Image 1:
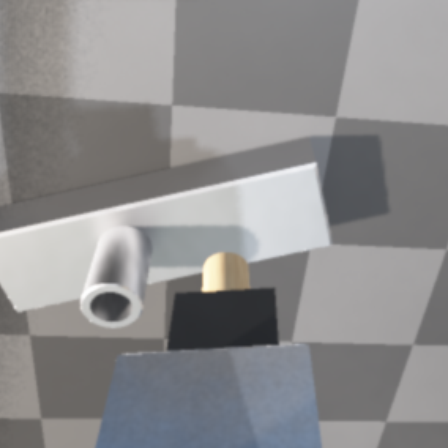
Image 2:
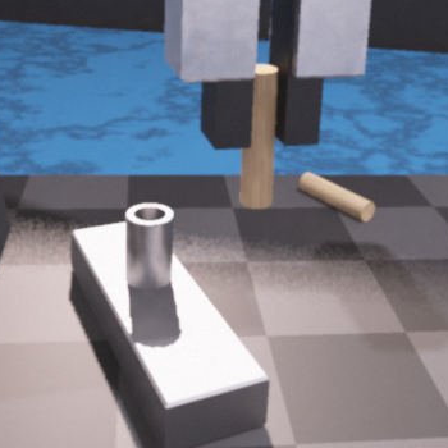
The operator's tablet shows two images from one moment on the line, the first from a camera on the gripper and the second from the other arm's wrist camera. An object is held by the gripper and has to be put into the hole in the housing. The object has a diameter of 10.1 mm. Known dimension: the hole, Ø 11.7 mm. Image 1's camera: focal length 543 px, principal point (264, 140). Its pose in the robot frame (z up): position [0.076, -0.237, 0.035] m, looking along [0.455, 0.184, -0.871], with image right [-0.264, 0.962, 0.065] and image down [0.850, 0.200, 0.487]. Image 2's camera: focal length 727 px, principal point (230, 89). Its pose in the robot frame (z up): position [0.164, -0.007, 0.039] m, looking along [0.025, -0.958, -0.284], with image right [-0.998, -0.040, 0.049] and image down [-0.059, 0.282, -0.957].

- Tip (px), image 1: (226, 269)
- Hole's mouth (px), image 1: (111, 307)
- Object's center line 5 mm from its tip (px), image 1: (226, 285)
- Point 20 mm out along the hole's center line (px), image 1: (96, 368)
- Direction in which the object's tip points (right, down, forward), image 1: [-0.07, -0.51, 0.86]
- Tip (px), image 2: (256, 201)
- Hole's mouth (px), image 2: (149, 213)
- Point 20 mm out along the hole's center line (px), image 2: (150, 161)
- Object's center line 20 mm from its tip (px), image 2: (258, 142)
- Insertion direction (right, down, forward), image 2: [-0.05, 0.96, 0.28]
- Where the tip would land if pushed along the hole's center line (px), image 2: (252, 254)
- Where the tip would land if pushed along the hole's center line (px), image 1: (225, 218)
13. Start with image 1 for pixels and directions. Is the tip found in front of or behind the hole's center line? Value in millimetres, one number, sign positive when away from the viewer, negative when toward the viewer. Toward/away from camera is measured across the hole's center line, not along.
-34.8
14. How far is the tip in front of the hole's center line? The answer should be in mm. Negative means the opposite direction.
34.8
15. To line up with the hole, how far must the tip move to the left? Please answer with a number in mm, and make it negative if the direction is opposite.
26.9
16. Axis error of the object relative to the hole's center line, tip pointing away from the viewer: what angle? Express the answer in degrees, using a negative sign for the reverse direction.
-2
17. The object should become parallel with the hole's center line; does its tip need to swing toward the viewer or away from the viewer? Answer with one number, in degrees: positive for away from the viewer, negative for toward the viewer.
2
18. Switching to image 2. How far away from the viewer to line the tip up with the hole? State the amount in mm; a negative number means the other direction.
26.3
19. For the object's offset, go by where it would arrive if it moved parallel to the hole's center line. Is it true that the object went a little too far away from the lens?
No
